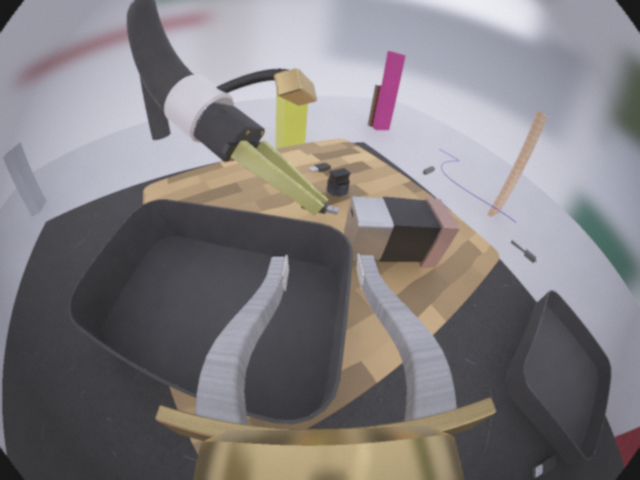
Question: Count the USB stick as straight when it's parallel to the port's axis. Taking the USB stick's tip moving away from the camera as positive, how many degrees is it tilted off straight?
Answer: -14°

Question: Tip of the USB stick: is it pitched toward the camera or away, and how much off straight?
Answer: Toward, 14°

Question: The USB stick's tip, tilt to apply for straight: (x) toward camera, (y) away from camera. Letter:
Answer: y

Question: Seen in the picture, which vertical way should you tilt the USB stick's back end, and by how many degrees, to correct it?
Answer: Down, 11°
